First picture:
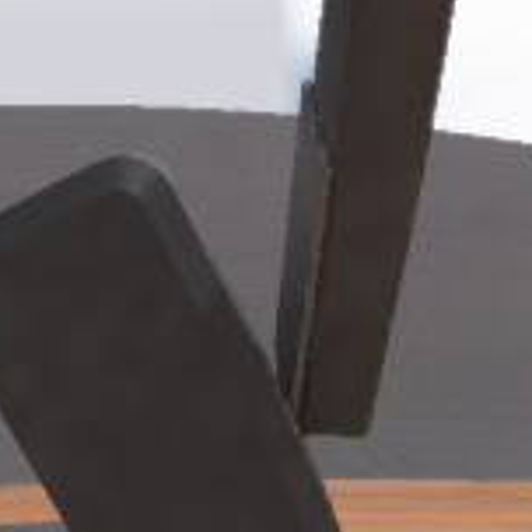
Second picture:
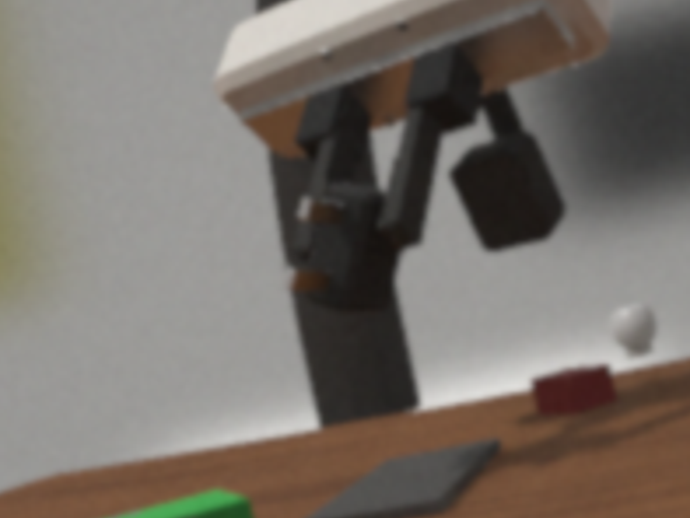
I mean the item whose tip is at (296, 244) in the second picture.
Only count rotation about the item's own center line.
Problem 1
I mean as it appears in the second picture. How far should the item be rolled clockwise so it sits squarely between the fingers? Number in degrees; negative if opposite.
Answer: -27

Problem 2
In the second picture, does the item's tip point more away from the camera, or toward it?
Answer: Toward
